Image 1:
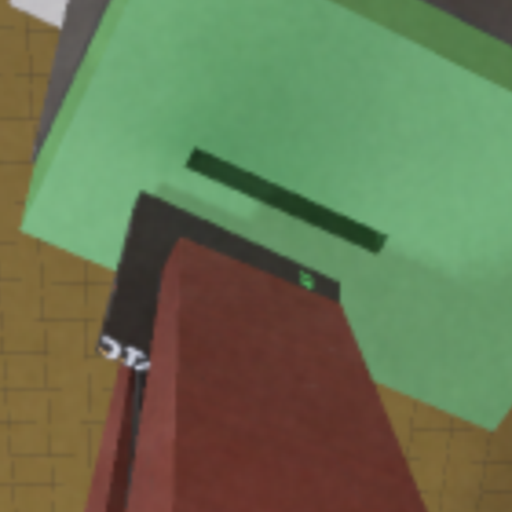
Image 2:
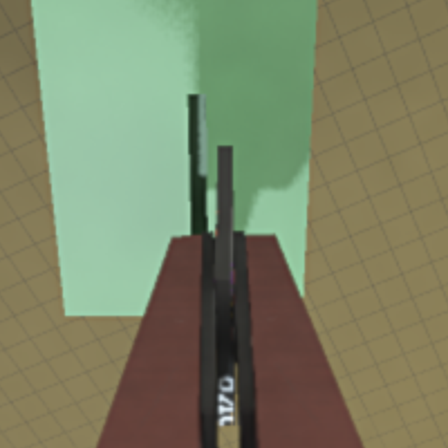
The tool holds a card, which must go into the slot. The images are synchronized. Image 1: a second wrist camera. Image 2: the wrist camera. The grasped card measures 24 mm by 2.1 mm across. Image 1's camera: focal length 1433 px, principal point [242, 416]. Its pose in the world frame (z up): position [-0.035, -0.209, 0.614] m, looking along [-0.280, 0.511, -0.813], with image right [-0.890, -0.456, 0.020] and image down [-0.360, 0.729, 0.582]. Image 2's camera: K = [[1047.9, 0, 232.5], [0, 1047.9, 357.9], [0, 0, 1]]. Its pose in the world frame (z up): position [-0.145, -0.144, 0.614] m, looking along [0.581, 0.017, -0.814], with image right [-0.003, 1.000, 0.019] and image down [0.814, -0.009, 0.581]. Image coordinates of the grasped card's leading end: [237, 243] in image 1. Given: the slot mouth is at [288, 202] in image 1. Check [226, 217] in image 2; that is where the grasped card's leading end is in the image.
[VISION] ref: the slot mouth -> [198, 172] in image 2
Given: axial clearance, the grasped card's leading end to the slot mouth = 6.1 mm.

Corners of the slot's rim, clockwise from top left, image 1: [194, 146], [389, 236], [377, 254], [183, 167]
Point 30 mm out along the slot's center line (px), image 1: [302, 347]
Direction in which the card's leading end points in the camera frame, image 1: [0.04, -0.53, 0.84]
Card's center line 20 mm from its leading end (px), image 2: [225, 299]
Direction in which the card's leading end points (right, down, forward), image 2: [0.00, -0.65, 0.76]
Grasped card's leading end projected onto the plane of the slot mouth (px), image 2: [226, 198]
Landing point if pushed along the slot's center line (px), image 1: [236, 216]
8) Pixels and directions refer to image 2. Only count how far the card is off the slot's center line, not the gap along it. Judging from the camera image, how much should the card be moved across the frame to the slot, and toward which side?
4 mm toward the left
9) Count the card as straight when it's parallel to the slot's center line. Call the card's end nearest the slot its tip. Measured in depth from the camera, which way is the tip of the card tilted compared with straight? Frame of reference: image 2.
Toward the camera
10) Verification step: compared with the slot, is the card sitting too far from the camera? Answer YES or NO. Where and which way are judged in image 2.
YES
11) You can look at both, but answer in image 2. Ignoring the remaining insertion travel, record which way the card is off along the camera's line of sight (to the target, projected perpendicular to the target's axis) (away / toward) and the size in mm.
Away, 4 mm
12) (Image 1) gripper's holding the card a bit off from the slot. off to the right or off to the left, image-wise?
to the left
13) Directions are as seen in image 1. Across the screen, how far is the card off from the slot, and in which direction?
6 mm to the left
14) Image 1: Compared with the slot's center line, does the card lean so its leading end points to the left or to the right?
Right
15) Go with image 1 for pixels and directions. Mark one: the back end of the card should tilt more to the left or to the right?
right
